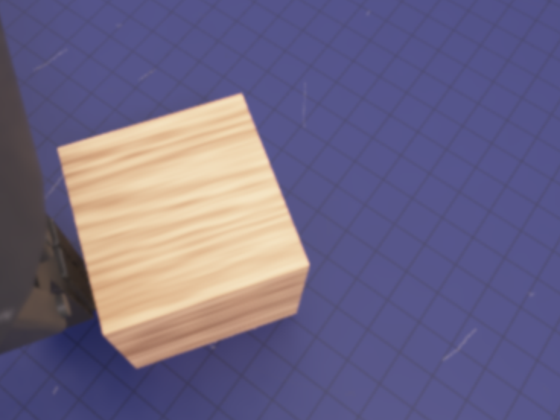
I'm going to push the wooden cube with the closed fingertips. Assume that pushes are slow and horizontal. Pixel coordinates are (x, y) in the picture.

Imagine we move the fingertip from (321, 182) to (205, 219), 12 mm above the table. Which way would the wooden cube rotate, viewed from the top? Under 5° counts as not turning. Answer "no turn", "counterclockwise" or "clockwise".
counterclockwise
